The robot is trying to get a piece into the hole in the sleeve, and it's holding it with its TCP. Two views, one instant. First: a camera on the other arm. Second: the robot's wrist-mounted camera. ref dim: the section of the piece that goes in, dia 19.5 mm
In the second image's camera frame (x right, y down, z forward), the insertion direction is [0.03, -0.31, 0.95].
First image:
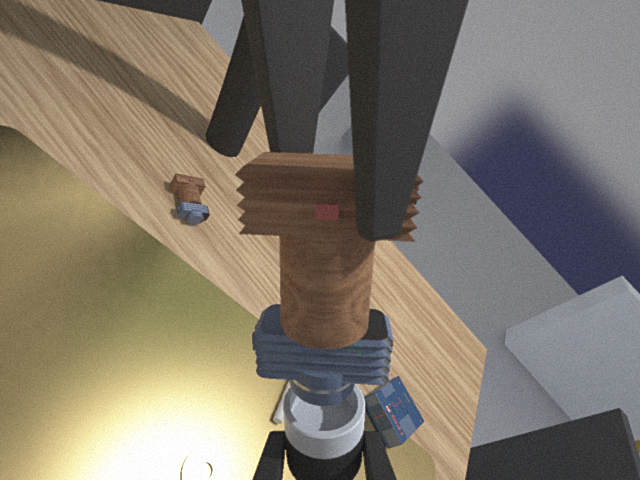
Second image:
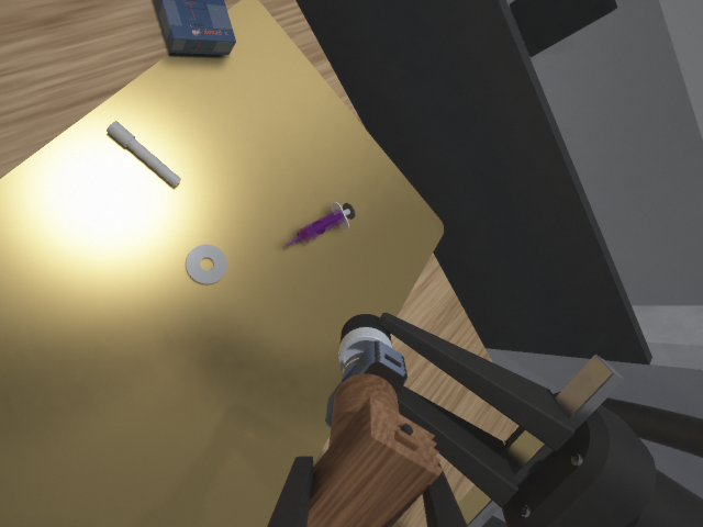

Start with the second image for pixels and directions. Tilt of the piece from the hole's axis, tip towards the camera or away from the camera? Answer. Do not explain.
Away
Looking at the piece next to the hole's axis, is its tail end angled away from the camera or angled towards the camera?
Towards
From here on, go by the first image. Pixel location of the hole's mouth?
[324, 401]
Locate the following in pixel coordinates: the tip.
[322, 381]
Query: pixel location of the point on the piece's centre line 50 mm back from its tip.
[327, 222]
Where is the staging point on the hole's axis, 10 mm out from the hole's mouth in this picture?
[323, 375]
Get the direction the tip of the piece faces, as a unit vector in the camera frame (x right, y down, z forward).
[-0.03, 0.93, 0.37]
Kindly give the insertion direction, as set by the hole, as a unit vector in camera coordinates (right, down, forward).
[0.01, 0.92, 0.39]
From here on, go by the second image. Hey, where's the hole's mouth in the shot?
[366, 360]
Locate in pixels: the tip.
[365, 371]
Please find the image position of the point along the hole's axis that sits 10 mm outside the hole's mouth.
[366, 373]
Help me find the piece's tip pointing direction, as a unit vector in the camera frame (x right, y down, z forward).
[0.03, -0.27, 0.96]
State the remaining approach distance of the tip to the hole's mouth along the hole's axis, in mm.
7.7 mm
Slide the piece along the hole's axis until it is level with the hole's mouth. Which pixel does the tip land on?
[365, 361]
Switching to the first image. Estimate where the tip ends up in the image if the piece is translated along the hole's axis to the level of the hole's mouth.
[322, 400]
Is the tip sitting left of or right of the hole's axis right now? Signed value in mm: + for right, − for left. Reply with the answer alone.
-0.5
